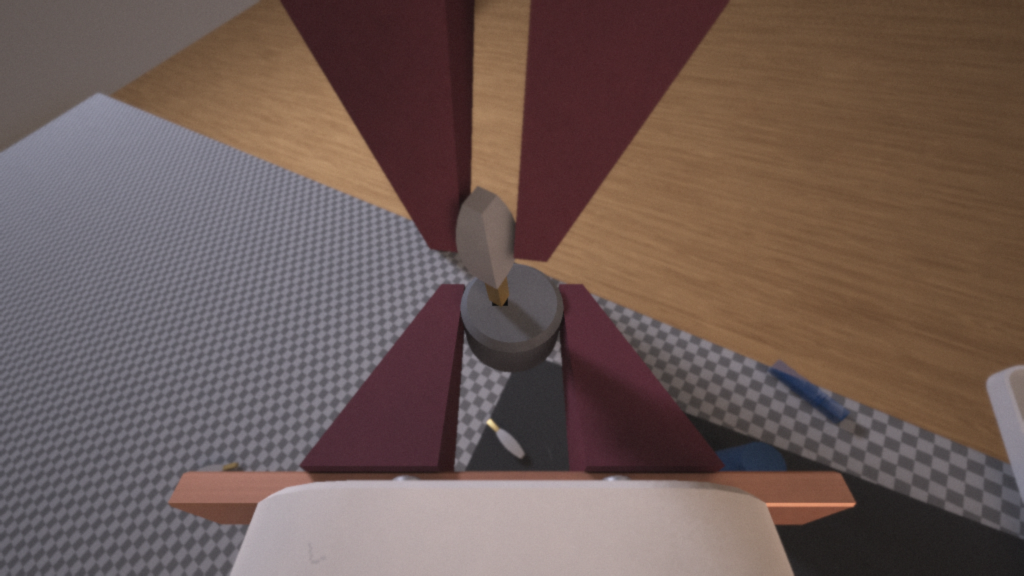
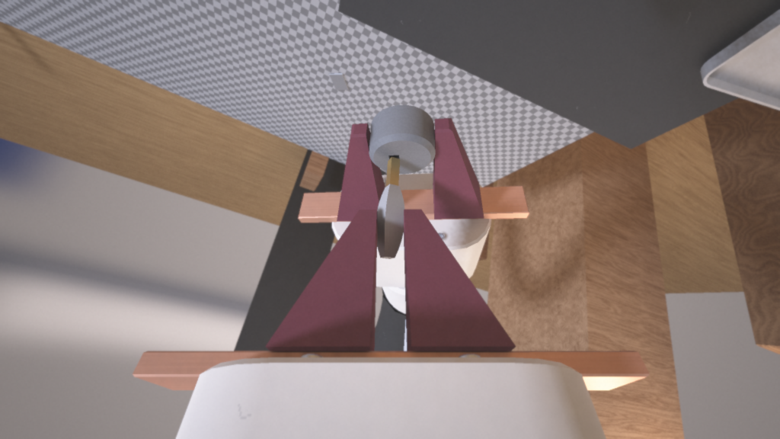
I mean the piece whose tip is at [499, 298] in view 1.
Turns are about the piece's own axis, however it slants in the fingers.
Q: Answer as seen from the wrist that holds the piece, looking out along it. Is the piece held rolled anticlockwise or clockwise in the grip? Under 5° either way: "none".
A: Clockwise
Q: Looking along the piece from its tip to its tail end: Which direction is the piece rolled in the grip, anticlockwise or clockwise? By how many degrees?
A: Anticlockwise, 25°
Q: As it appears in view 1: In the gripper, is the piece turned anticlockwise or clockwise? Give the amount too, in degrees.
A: Clockwise, 25°
